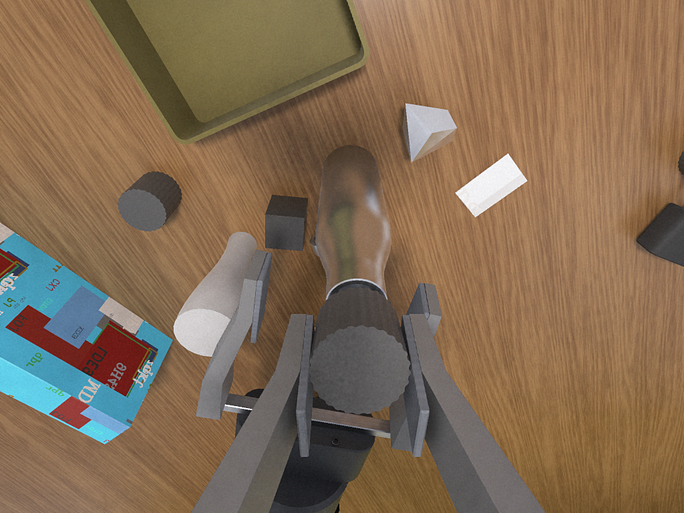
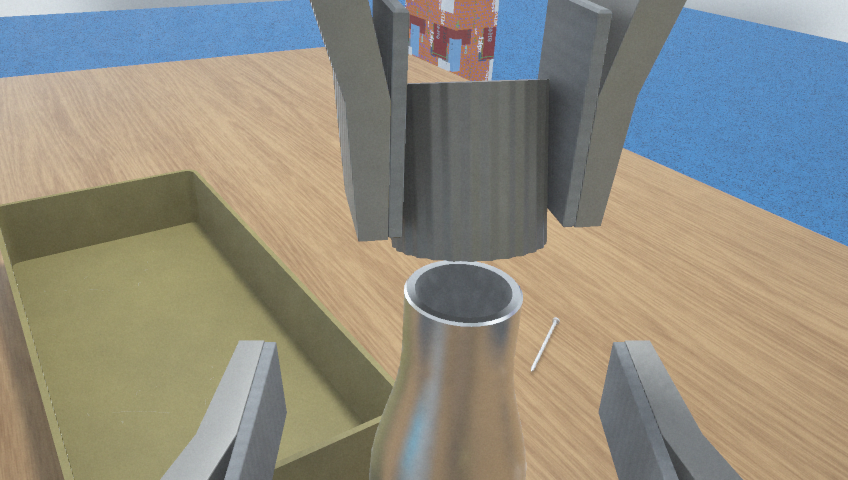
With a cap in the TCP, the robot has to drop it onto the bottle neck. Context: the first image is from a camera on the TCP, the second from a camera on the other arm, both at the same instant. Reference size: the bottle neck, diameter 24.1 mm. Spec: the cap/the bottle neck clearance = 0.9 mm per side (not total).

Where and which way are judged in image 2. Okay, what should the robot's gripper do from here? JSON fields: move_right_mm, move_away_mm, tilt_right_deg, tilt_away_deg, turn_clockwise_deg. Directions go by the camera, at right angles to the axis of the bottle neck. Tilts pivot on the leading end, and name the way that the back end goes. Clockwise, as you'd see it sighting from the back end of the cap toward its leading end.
{"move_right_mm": -0.1, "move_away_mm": 0.3, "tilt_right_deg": 6, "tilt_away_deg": -15, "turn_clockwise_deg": 0}
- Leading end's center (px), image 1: (357,325)
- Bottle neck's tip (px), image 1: (356,304)
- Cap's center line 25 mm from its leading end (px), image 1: (359,362)
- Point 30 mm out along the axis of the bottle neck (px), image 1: (359,363)
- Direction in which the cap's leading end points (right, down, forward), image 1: [0.02, -0.29, 0.96]
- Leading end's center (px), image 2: (468,241)
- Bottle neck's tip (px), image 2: (463,289)
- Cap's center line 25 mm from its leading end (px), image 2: (466,109)
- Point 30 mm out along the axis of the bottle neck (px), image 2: (476,149)
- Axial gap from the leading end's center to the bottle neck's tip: 11 mm
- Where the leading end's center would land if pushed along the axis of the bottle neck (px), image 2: (463,289)
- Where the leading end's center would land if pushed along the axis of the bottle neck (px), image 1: (356,305)
